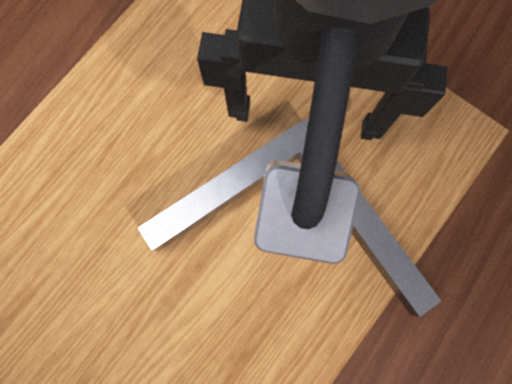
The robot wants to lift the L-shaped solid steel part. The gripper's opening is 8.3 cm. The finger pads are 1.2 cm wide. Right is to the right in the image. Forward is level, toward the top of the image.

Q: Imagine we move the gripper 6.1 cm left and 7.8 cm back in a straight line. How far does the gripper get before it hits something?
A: All the way
